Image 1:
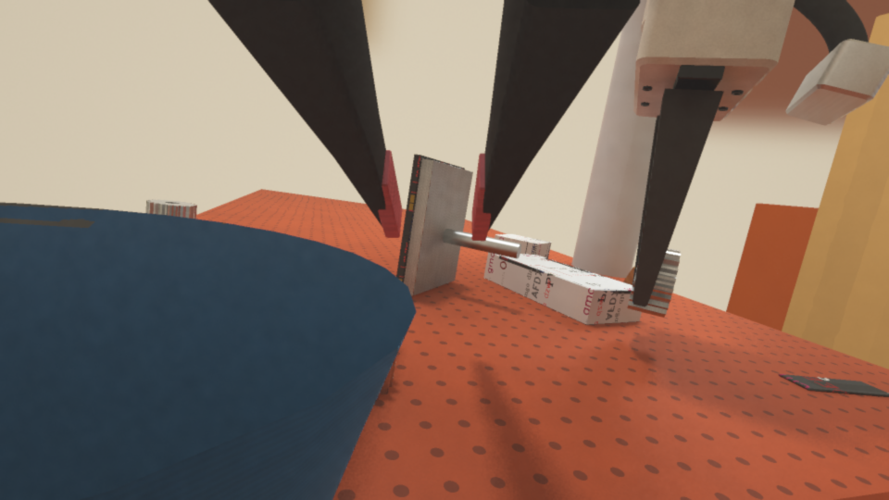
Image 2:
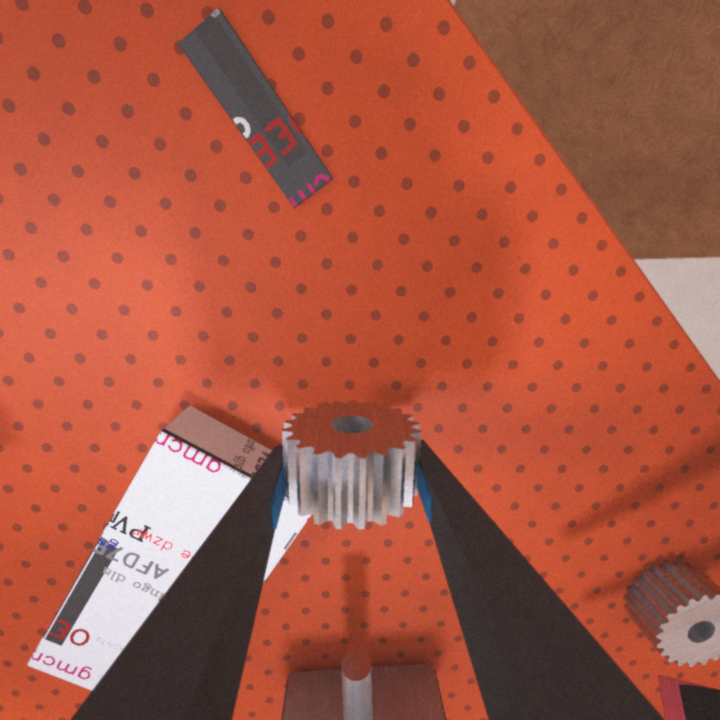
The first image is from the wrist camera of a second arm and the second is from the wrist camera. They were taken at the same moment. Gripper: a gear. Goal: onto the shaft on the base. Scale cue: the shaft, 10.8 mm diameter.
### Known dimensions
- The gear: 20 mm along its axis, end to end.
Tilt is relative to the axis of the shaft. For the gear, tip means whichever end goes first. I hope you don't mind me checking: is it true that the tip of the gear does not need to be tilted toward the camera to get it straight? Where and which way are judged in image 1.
No
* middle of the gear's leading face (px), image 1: (634, 276)
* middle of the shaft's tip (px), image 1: (519, 251)
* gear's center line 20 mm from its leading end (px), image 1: (671, 284)
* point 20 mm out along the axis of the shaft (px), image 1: (548, 257)
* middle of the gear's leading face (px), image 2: (351, 484)
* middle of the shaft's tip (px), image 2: (356, 664)
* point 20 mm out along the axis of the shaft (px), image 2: (354, 620)
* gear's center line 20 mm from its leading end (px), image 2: (351, 424)
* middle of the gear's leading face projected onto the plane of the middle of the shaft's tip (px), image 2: (357, 664)
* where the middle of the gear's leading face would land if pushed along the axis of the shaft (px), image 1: (519, 251)
